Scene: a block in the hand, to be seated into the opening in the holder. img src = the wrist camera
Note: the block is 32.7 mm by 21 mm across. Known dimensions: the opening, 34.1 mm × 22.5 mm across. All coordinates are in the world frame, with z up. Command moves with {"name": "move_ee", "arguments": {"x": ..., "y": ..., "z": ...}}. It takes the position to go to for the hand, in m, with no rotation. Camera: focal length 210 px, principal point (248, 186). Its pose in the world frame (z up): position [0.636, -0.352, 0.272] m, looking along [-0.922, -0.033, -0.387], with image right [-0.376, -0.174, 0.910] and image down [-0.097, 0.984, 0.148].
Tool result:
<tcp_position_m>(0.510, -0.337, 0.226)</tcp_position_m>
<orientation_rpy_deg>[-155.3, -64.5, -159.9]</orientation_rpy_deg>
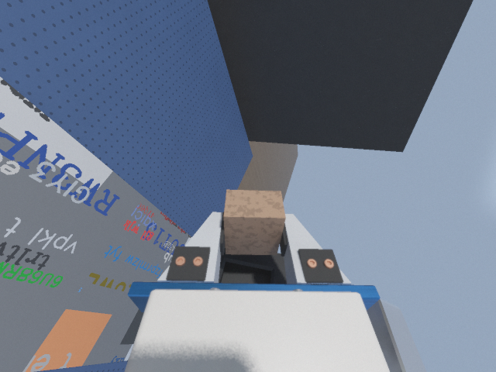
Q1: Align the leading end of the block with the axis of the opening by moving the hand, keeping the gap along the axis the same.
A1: {"name": "move_ee", "arguments": {"x": 0.521, "y": -0.327, "z": 0.230}}
